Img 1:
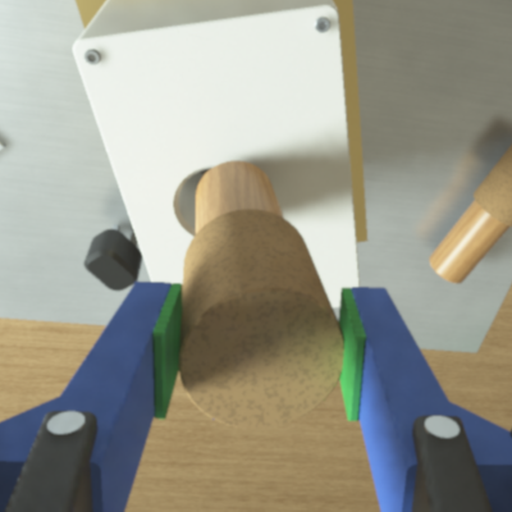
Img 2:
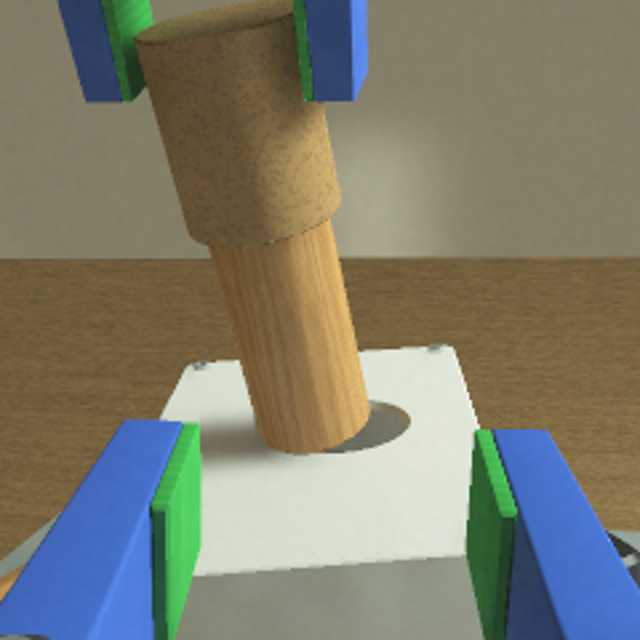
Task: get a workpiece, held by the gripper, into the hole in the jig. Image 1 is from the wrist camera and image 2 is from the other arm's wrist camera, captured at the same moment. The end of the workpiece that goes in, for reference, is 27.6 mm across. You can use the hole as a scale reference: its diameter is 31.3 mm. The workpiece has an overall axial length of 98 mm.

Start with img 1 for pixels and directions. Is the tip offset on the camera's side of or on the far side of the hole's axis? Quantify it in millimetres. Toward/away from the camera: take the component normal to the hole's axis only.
6.4 mm to the camera's side
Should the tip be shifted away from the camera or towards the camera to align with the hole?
away
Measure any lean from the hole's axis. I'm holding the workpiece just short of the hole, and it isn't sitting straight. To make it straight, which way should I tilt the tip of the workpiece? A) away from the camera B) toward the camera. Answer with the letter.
B
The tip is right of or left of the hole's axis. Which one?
right
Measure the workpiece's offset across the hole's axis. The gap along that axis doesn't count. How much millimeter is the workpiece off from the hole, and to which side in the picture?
4.8 mm to the right
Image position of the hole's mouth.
[221, 206]
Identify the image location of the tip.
[235, 196]
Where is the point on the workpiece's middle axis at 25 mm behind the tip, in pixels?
[239, 223]
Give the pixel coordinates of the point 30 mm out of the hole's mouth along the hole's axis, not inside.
[218, 257]
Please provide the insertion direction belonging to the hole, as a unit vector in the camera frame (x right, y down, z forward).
[-0.08, -0.55, 0.83]
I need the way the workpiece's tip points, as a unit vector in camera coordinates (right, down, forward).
[-0.16, -0.36, 0.92]
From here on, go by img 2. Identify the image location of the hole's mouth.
[341, 424]
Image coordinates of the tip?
[315, 423]
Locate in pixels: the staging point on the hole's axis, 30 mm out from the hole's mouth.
[332, 310]
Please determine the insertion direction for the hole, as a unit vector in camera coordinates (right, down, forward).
[0.06, 0.97, 0.25]
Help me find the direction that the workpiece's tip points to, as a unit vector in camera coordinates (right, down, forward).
[0.16, 0.88, 0.44]
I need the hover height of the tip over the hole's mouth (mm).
2.9
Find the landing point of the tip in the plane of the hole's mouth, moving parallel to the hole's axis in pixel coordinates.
[316, 434]
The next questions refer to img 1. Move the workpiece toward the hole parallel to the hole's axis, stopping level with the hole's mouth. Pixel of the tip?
[235, 192]
